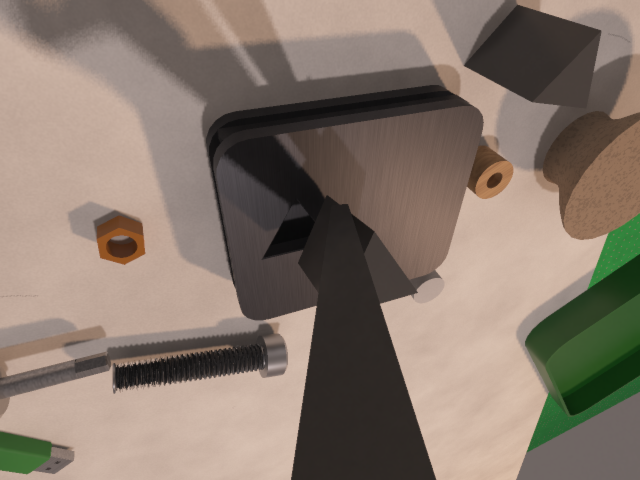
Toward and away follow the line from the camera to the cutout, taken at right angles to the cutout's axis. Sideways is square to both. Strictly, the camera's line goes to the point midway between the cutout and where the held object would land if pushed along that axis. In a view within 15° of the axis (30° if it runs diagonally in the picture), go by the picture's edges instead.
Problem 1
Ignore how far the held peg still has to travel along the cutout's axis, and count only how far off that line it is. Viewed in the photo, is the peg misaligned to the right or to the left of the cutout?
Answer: Right
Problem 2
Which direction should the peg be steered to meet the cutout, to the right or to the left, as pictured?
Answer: It should be steered to the left.
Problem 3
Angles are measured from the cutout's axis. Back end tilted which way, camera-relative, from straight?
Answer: Toward the camera.
